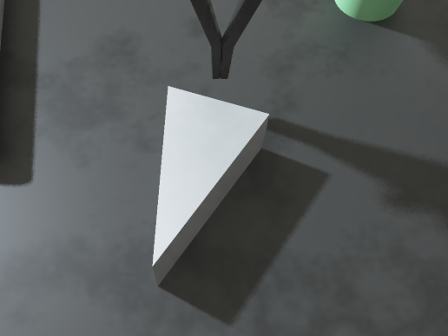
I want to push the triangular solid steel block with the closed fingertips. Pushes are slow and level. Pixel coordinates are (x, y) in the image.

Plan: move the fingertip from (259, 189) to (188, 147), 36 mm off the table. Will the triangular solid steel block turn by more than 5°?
No
